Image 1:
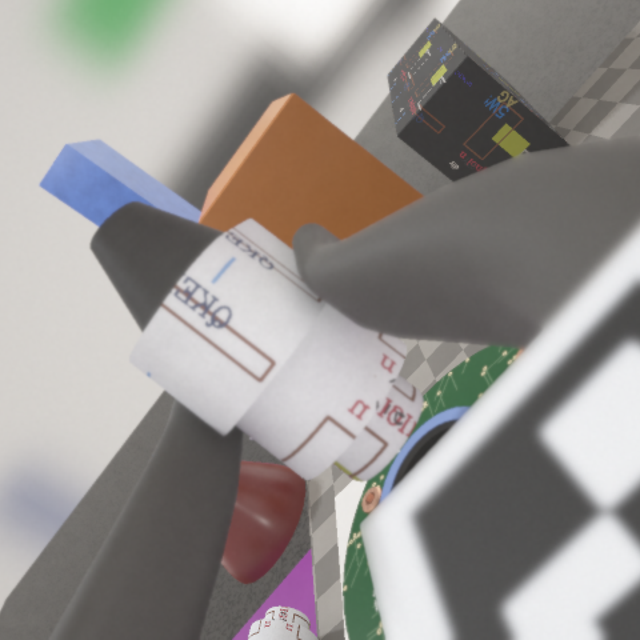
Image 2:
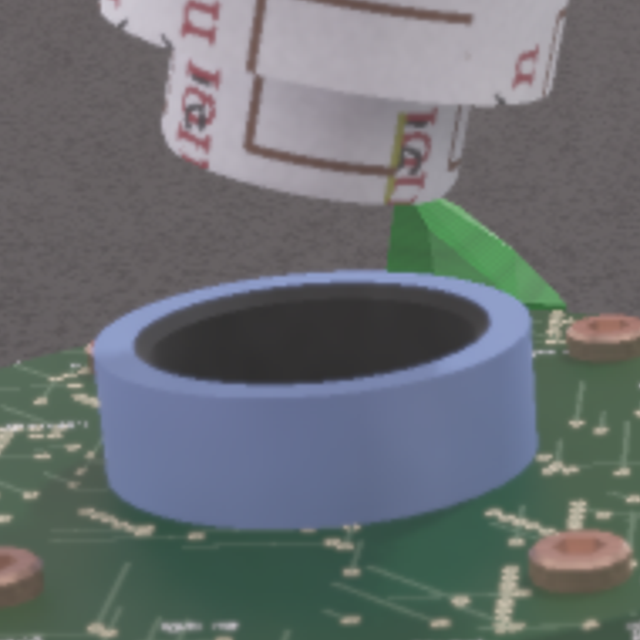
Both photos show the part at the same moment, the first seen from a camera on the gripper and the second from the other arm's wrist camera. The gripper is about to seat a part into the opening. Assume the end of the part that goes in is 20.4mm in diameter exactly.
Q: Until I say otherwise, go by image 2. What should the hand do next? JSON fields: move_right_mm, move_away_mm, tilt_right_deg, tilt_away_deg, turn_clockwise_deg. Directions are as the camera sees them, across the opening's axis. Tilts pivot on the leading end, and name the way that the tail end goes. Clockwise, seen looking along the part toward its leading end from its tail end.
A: {"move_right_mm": -0.6, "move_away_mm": 1.6, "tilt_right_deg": -14, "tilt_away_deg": -1, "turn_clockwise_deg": 0}
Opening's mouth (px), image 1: [434, 478]
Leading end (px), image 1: [389, 437]
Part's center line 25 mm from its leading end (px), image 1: [281, 353]
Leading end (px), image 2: [307, 164]
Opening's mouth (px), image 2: [312, 330]
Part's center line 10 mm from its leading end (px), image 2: [331, 19]
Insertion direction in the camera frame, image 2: [0.05, 0.92, 0.40]
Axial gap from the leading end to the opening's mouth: 12.2 mm
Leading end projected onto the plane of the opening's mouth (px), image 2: [322, 336]
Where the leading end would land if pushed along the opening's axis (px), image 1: [438, 470]
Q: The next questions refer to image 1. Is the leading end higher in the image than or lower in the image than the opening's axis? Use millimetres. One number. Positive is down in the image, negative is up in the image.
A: -1.7
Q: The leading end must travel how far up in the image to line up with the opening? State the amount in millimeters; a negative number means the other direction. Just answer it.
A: -1.7
